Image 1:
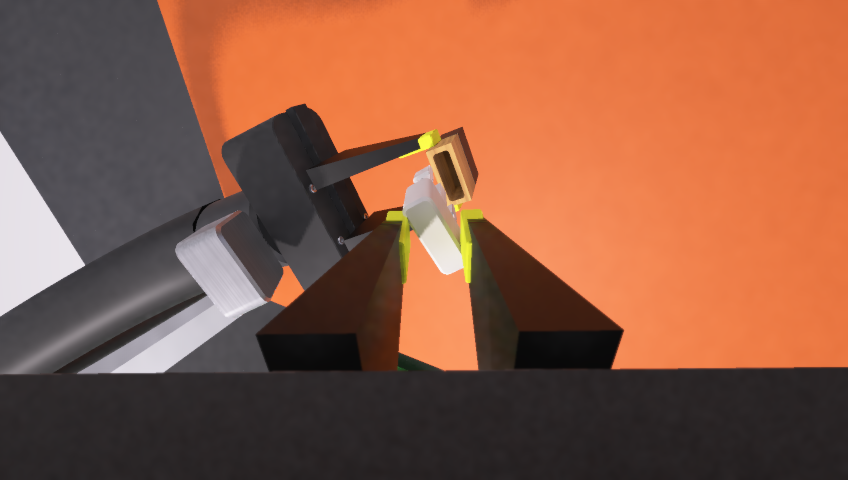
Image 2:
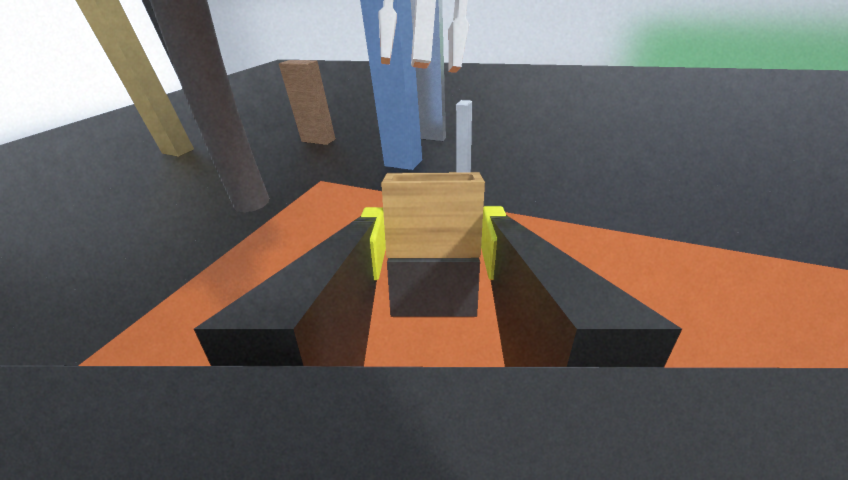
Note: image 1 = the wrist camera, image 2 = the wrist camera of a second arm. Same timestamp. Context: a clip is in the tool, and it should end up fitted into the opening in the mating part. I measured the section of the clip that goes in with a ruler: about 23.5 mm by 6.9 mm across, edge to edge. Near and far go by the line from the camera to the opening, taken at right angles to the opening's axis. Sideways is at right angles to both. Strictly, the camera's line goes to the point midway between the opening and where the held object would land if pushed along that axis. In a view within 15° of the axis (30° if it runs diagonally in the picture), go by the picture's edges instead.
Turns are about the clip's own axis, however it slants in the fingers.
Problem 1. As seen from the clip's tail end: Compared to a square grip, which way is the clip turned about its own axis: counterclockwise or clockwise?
Counterclockwise
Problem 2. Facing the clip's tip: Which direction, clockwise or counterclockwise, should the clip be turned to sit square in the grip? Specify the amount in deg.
28.3° counterclockwise
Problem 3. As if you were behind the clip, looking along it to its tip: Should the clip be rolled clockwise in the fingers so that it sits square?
Yes
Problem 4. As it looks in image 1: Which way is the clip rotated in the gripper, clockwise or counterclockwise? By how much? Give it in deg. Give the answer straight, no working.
28.3° counterclockwise
